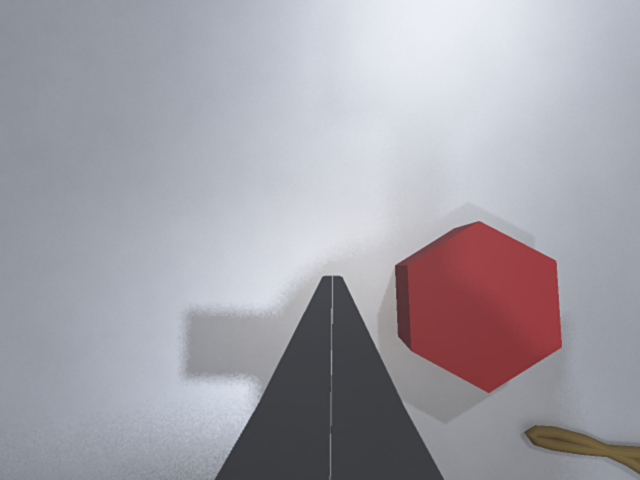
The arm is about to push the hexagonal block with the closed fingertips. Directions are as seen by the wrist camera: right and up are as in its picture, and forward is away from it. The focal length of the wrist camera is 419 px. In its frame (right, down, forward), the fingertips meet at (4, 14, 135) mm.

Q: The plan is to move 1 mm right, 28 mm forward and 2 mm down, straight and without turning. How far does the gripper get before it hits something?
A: About 12 mm
